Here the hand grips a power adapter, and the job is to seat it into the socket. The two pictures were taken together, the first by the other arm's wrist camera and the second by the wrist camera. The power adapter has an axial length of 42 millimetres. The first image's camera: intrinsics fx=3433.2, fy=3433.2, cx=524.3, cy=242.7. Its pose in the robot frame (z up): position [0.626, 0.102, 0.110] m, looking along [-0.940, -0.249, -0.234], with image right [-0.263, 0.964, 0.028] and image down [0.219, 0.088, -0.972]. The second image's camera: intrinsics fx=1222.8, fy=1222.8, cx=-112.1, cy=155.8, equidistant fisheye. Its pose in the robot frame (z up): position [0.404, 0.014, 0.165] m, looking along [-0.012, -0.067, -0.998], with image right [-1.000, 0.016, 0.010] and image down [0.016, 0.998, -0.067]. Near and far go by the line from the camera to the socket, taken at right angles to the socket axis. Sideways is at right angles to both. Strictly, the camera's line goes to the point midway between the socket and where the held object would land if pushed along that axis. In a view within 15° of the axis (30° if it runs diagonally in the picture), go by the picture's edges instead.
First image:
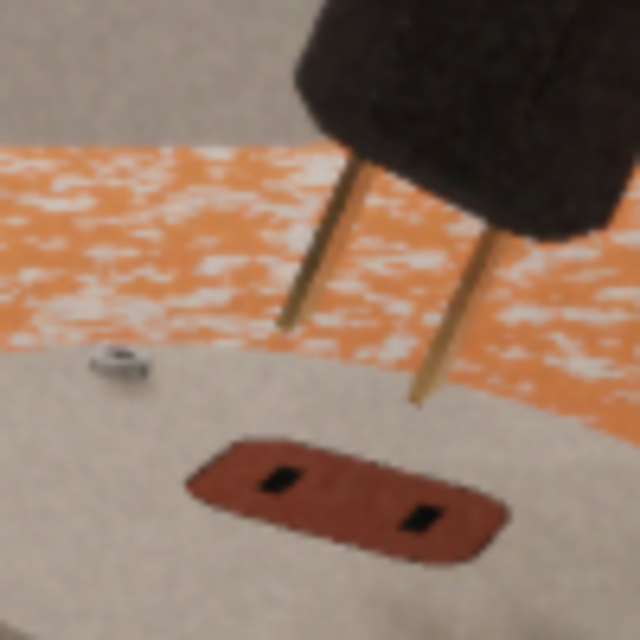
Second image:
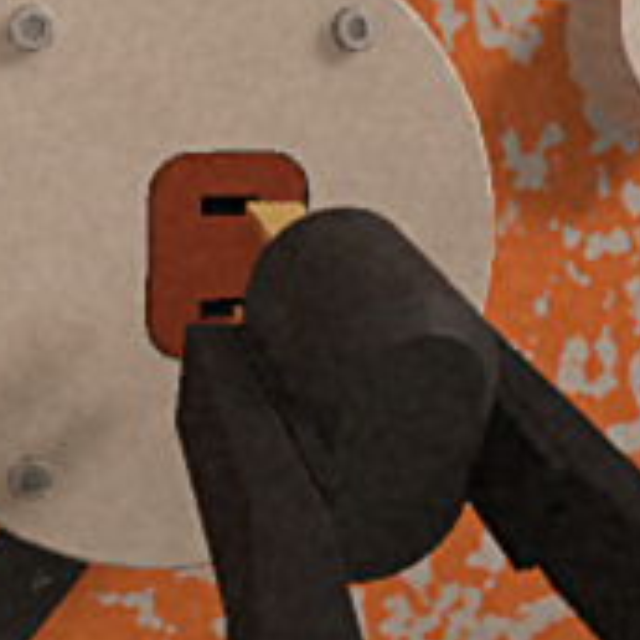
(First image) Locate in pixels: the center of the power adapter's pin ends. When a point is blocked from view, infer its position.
(358, 359)
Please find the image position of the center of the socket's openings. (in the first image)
(350, 499)
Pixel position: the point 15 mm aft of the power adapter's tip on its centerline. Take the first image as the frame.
(426, 205)
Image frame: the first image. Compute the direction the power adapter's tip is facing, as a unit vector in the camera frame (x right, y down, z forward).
[-0.39, 0.86, 0.33]
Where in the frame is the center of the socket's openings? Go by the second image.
(228, 257)
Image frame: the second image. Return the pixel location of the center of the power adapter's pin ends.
(265, 260)
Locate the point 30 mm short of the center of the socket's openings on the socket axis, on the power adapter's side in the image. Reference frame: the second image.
(313, 309)
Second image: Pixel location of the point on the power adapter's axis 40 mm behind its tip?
(393, 450)
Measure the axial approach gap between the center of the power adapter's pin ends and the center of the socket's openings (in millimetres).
12.0 mm
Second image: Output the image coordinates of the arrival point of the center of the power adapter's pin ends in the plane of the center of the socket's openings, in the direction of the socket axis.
(235, 243)
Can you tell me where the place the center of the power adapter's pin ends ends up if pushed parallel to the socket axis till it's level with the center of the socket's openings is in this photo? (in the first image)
(334, 491)
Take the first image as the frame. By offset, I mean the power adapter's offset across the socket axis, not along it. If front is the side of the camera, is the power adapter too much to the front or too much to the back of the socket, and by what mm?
Too much to the back, 1.2 mm.
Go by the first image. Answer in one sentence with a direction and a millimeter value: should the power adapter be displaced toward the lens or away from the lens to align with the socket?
It should be displaced 1.2 mm toward the lens.
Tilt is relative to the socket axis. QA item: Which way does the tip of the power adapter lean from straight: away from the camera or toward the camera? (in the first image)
The tip leans 4° away from the camera.
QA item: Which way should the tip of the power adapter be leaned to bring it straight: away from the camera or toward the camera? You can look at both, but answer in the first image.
The tip should be leaned 4° toward the camera.
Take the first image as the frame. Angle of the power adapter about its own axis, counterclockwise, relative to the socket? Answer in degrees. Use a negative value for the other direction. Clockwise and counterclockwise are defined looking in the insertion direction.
-1
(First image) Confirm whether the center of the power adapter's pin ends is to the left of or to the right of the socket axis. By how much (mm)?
left, 1.4 mm
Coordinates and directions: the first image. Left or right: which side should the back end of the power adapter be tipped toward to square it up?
Left
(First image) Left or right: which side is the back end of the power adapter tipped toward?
Right
